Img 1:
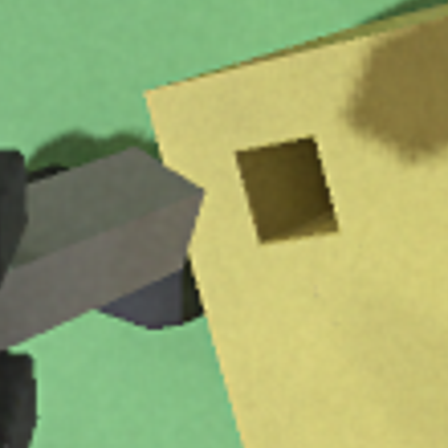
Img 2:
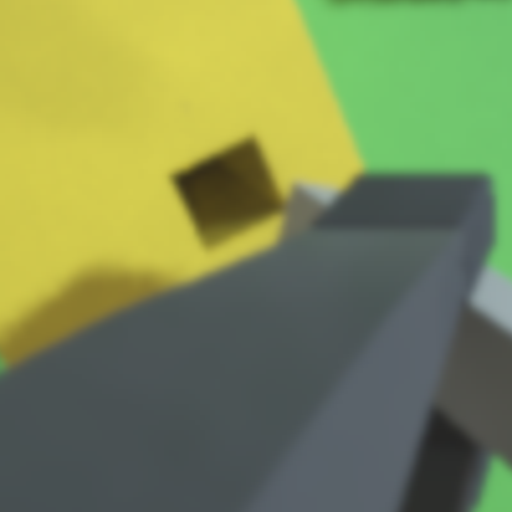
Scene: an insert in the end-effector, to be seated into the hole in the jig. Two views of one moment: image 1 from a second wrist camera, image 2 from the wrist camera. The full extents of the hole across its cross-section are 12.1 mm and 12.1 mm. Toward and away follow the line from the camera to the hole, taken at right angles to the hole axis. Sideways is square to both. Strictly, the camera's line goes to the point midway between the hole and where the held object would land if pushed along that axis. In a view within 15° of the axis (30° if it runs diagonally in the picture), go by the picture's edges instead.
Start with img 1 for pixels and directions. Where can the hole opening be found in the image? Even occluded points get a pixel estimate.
[286, 191]
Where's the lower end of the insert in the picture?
[159, 207]
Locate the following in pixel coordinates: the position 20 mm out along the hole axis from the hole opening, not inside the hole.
[189, 235]
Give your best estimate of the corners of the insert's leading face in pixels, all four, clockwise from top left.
[135, 146], [206, 190], [182, 268], [114, 223]
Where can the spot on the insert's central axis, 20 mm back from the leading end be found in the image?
[43, 254]
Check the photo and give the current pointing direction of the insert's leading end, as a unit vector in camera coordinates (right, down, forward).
[0.57, -0.19, 0.80]
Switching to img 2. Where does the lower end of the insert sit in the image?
[321, 228]
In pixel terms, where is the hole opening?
[229, 194]
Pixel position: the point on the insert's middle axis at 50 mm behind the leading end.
[501, 358]
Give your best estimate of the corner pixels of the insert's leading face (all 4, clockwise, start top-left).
[292, 180], [371, 193], [350, 273], [270, 263]
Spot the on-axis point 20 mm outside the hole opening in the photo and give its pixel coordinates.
[278, 232]
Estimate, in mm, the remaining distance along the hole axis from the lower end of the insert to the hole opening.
17.3 mm
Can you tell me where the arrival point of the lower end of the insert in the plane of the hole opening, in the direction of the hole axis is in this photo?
[277, 195]
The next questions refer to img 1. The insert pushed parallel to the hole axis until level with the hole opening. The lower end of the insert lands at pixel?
[244, 172]
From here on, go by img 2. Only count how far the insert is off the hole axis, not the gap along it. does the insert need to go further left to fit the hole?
yes
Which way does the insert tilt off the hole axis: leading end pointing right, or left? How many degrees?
0.0°
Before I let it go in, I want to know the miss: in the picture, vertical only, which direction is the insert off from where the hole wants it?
Down
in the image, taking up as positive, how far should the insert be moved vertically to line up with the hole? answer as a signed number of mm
+1.3 mm
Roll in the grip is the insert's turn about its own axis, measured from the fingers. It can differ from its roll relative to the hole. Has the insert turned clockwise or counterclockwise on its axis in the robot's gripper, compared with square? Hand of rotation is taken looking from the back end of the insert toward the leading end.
Clockwise
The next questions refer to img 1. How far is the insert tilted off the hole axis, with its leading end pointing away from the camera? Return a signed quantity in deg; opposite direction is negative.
0.0
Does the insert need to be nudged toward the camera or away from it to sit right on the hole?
Toward it
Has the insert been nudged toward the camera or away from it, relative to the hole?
Away from it
